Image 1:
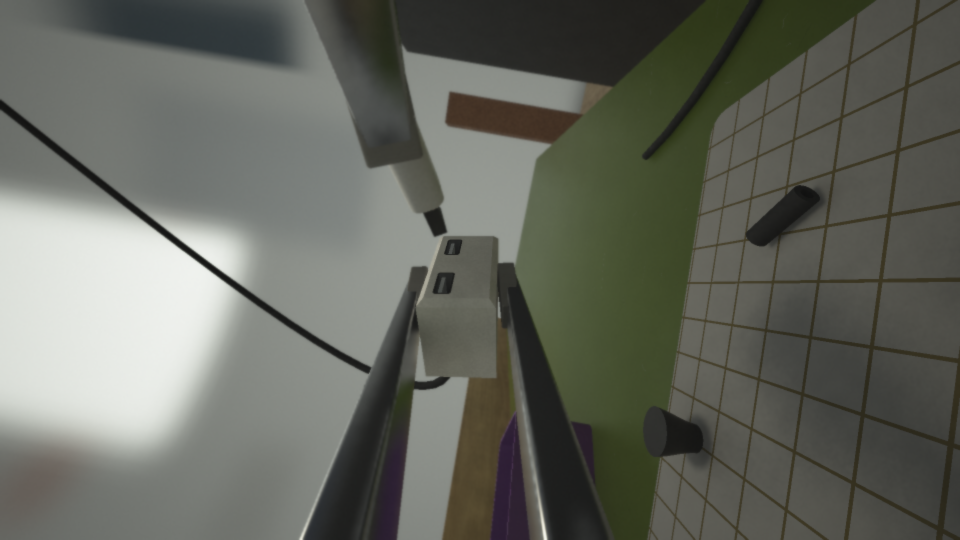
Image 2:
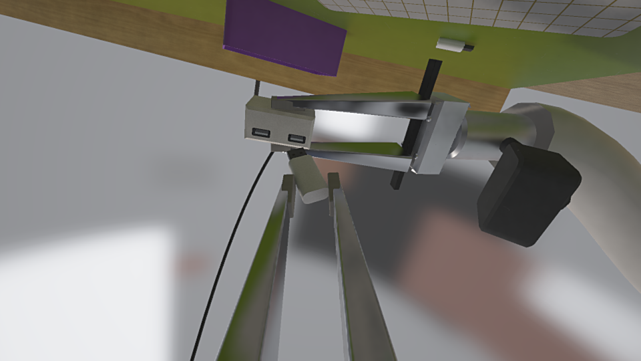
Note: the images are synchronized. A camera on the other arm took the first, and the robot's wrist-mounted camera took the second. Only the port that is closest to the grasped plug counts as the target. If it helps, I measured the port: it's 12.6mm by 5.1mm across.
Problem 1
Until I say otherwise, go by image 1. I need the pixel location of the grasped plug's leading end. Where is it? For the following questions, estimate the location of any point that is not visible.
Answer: [437, 223]

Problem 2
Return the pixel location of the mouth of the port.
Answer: [444, 282]

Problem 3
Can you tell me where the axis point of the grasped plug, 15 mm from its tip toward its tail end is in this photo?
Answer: [421, 186]

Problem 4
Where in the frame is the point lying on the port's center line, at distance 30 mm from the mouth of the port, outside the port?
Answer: [436, 201]

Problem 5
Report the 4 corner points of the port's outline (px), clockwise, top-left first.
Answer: [439, 273], [453, 273], [448, 293], [433, 292]

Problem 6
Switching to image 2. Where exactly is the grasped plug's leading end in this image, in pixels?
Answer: [295, 151]

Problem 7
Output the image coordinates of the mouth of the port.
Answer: [296, 138]

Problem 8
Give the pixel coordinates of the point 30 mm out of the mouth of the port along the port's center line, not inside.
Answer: [294, 155]

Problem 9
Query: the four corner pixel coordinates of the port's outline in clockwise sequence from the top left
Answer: [289, 134], [305, 137], [304, 143], [288, 140]

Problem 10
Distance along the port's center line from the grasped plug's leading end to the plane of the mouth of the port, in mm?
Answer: 22.9 mm

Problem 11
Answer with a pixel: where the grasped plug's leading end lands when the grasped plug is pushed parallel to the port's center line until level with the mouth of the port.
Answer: [296, 139]

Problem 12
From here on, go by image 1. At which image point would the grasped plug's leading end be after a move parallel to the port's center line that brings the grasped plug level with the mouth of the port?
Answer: [443, 282]

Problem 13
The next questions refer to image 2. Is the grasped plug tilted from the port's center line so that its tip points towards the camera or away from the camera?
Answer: towards

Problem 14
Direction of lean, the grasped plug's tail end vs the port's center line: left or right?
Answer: right

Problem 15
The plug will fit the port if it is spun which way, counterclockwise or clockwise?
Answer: clockwise

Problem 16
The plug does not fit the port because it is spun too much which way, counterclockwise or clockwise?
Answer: counterclockwise

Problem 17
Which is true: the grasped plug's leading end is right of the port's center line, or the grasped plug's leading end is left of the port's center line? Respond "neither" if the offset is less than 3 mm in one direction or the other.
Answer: neither
